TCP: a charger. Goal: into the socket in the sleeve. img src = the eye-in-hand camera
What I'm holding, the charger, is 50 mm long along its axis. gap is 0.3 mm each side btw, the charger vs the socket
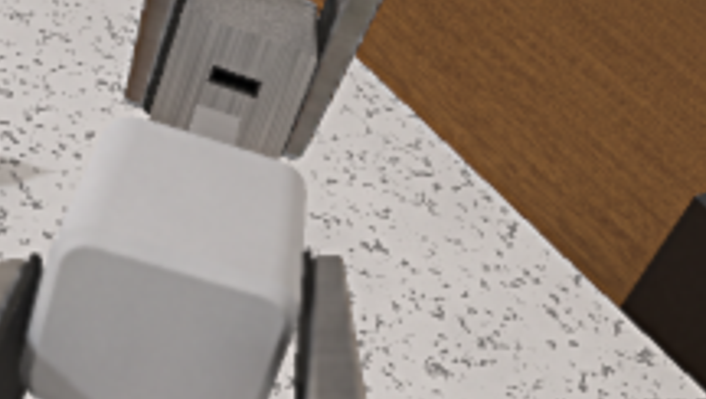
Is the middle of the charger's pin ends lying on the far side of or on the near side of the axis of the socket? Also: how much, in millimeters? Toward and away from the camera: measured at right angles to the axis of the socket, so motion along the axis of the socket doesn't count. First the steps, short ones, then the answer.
Tip at [204, 154], socket at [221, 119]
Gap along the axis ≈ 10.7 mm
Pushed straight in, it lands at [211, 123]
Its miss has a component of 5.9 px to the far side
Scale that way ≈ 6.1 px/mm
Offset = 5.9 / 6.1 = 1.0 mm
So: 1.0 mm to the far side
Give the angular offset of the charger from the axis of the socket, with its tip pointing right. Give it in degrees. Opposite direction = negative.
1
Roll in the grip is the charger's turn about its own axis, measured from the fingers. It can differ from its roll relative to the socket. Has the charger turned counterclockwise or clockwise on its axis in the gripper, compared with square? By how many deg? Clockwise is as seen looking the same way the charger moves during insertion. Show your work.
Across its tip, its midline runs from [183, 148] to [226, 161]
Square in the fingers, that would run from [182, 154] to [226, 154]
So it's rolled about 20° clockwise
So: 20° clockwise
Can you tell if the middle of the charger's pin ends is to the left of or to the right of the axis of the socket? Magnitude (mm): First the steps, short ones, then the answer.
Tip at [204, 154], socket at [221, 119]
Gap along the axis ≈ 10.7 mm
Pushed straight in, it lands at [211, 123]
Its miss has a component of 9.1 px left
Scale that way ≈ 6.74 px/mm
Offset = 9.1 / 6.74 = 1.4 mm
So: 1.4 mm left
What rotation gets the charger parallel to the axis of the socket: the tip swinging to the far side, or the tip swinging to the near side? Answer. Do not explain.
Near side
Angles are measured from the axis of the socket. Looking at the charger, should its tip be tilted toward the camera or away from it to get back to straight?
toward
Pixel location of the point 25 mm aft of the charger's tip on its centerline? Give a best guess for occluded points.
[183, 237]
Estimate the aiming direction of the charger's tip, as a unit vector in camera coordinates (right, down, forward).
[0.03, -0.48, 0.87]
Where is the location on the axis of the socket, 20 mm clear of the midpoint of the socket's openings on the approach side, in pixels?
[209, 181]
